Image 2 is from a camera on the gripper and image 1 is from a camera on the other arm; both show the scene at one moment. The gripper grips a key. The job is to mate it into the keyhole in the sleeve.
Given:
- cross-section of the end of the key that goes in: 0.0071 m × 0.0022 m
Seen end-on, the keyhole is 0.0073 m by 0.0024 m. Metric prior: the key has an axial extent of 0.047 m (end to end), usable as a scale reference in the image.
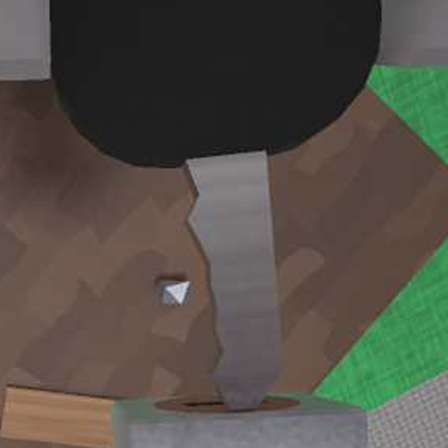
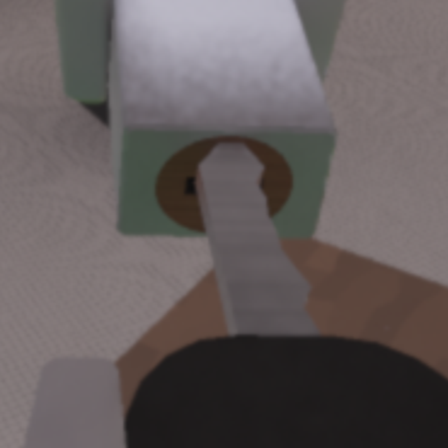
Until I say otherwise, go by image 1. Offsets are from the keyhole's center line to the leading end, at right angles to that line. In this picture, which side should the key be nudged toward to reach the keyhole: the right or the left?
It should be nudged toward the left.

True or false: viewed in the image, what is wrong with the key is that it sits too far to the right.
True

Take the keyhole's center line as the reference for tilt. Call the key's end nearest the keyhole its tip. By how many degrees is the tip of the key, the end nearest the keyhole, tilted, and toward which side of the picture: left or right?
2.7° to the right

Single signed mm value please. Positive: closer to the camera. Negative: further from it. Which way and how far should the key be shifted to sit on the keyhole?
-4.5
